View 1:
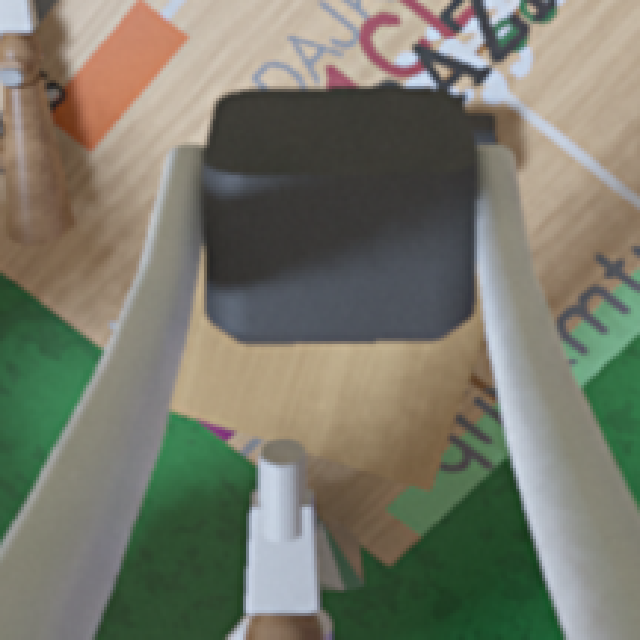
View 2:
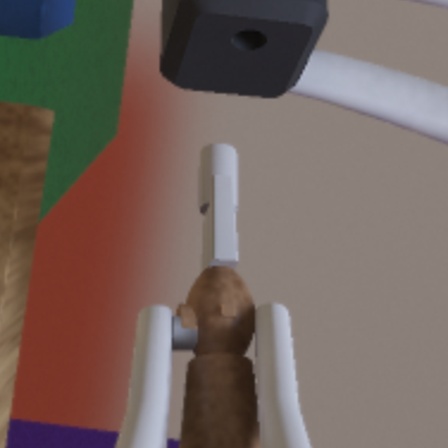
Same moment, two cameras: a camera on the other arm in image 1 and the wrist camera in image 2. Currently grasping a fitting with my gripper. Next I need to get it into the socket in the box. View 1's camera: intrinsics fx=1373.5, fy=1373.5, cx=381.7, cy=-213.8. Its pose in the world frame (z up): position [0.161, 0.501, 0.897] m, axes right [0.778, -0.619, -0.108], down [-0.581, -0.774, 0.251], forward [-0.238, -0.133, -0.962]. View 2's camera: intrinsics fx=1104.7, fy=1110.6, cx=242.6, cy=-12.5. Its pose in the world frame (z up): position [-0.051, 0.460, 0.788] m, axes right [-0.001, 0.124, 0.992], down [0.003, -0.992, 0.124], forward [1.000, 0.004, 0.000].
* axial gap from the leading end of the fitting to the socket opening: 18 mm
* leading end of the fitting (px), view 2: (218, 152)
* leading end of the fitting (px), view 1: (282, 452)
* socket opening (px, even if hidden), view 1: (292, 297)
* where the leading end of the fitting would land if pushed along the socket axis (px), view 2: (216, 31)
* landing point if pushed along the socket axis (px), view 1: (281, 272)
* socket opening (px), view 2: (249, 40)
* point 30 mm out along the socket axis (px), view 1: (293, 599)
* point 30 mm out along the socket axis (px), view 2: (255, 248)
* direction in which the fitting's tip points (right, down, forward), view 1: [0.00, -0.99, -0.13]
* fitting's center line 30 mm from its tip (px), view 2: (220, 400)
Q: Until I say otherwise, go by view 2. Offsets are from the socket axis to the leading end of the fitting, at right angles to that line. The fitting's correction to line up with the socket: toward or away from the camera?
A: Away
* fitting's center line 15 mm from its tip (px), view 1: (283, 595)
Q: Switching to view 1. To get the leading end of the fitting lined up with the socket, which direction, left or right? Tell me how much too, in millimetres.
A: right, 1 mm
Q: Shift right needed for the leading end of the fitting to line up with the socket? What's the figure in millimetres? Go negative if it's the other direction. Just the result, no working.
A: 1
